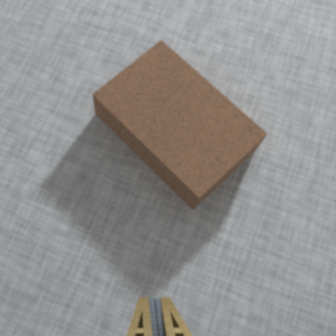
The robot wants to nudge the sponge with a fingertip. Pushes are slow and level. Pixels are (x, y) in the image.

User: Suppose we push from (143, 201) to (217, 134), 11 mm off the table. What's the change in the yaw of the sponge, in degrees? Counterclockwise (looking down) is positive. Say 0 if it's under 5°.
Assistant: 40
